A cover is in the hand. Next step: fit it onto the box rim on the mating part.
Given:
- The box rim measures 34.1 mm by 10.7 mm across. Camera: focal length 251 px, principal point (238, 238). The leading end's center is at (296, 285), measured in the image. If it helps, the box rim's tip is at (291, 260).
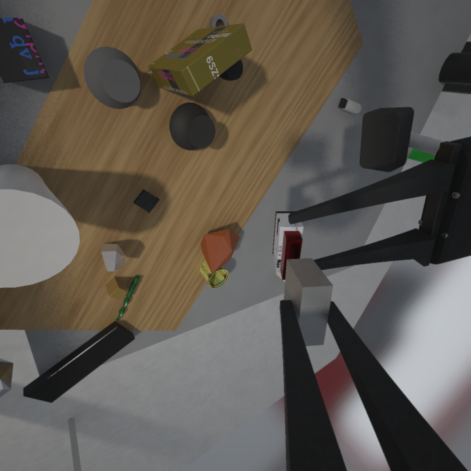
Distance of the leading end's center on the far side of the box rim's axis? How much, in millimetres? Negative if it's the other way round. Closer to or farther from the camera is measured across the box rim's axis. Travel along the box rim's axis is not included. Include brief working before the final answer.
Leading end at (296, 285), box rim at (291, 260)
Gap along the axis ≈ 21.0 mm
Pushed straight on, it lands at (291, 266)
Its miss has a component of 5.2 px away from the camera
Scale that way ≈ 1.16 px/mm
Offset = 5.2 / 1.16 = 4.5 mm
Answer: 4.5
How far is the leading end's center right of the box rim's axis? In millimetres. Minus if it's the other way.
-1.4
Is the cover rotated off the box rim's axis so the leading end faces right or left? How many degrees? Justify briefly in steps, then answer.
Leading end at (296, 285)
30 mm back along its center line: (313, 317)
If it were straight, that would be at (306, 323)
The difference has a component of 8.2 px right
At about 1.93 px/mm, that's 8.2 / 1.93 = 4.2 mm
Its rear end leans asin(4.2 / 30) = 8° that way, so its leading end points left
Answer: 8 degrees left
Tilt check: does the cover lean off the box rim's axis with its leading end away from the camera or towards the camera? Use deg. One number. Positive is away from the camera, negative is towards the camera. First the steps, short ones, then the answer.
If it were straight, the cover would be seen about 42° from end-on
It's seen about 38° from end-on
Its rear end leans 42 - 38 = 4° towards the camera, so its leading end points away from the camera
Answer: 4
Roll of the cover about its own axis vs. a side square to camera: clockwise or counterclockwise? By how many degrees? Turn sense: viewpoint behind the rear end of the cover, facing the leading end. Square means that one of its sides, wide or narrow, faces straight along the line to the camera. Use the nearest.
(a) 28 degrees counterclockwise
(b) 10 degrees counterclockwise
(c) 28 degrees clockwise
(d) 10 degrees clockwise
c
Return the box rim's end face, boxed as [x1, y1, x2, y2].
[282, 239, 302, 280]
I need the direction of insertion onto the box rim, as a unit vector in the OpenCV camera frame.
[0.02, -0.49, 0.87]
